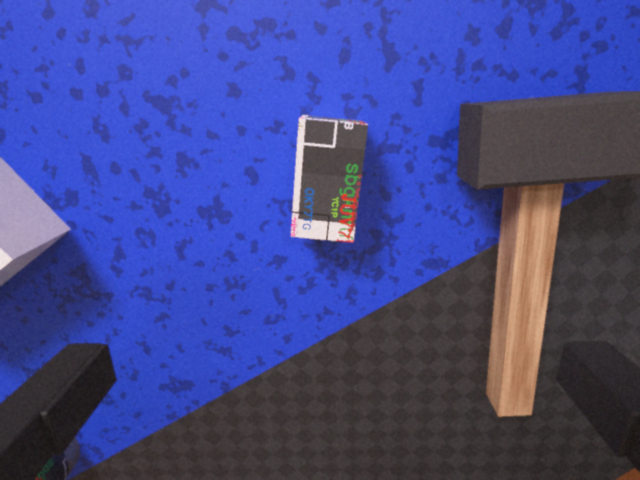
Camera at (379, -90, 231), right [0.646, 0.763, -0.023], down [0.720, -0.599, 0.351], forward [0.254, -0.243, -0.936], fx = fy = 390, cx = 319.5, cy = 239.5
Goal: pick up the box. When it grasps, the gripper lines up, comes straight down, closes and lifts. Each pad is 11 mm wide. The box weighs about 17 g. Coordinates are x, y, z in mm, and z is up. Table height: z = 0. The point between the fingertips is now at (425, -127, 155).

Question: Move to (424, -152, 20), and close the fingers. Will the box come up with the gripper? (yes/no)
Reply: no

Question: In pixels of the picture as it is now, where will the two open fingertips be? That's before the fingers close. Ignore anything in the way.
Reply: (204, 233) and (387, 231)
